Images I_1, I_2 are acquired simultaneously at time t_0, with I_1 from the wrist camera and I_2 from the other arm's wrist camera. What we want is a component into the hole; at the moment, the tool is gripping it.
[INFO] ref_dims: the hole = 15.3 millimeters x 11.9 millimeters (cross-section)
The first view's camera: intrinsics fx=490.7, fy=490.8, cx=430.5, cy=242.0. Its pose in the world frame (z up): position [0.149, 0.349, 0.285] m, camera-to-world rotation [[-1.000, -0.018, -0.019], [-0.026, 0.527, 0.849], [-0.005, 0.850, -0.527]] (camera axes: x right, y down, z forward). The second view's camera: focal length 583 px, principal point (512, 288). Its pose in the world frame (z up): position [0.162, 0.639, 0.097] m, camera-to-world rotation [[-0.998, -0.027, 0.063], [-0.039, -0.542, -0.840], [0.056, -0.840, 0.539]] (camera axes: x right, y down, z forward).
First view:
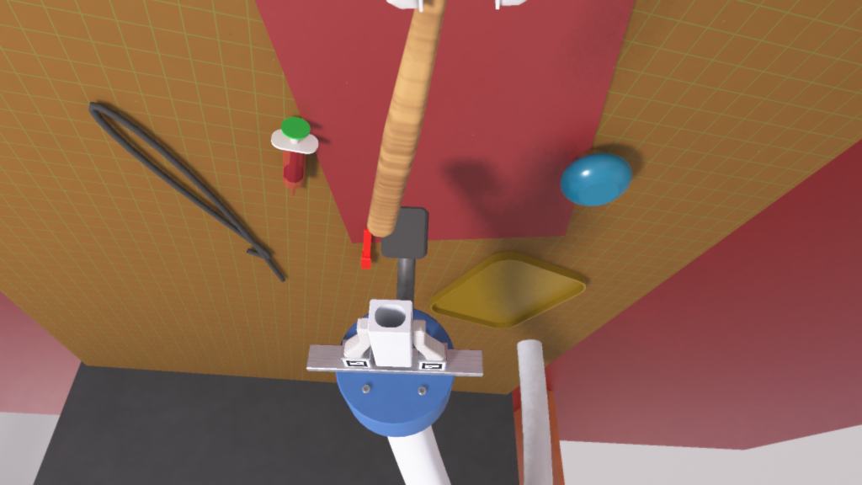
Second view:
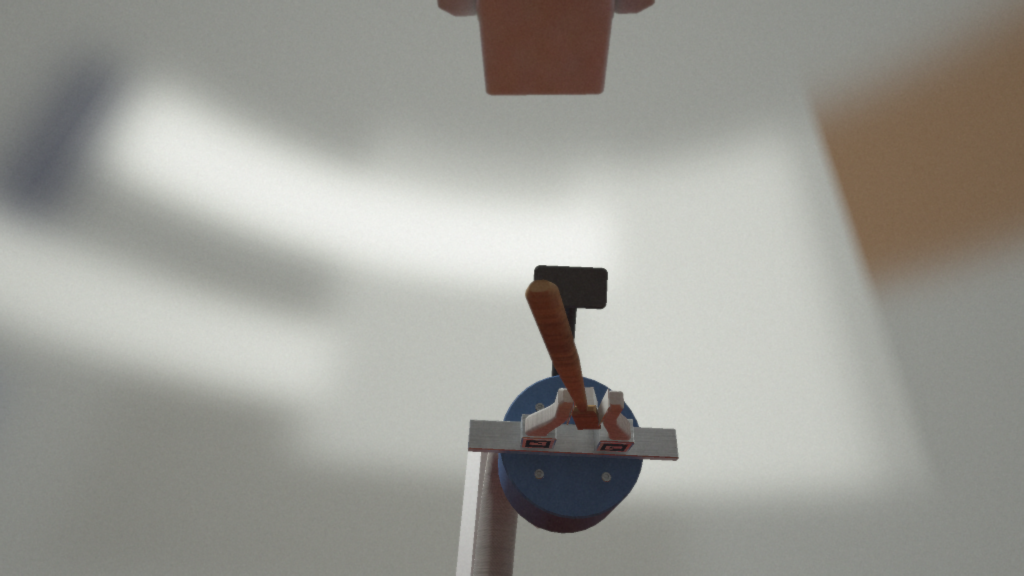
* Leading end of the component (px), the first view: (379, 232)
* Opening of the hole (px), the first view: (390, 315)
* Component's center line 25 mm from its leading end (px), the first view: (388, 194)
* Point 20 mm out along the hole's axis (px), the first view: (388, 299)
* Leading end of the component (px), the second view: (539, 285)
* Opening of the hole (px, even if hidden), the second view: (544, 63)
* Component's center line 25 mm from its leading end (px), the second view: (553, 324)
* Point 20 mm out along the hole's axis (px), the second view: (544, 142)
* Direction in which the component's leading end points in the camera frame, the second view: [-0.22, -0.49, -0.84]
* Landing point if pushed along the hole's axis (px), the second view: (539, 83)
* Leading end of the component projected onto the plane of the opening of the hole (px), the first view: (389, 305)
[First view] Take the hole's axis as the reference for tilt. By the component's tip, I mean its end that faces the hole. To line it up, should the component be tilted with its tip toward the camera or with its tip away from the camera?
Tilt it 2.7° with its tip toward the camera.
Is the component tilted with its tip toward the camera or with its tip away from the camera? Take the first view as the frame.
It's tilted 2.7° with its tip away from the camera.
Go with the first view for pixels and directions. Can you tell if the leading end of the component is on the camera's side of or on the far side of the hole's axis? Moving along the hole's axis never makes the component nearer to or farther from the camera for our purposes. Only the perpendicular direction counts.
Far side
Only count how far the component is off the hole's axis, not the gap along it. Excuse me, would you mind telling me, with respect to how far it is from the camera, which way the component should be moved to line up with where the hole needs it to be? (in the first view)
Nearer the camera
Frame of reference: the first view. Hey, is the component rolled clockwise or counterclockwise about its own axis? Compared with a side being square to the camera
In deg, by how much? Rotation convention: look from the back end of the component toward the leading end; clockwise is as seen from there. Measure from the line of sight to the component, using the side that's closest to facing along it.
6.5° counterclockwise
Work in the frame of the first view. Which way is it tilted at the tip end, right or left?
left
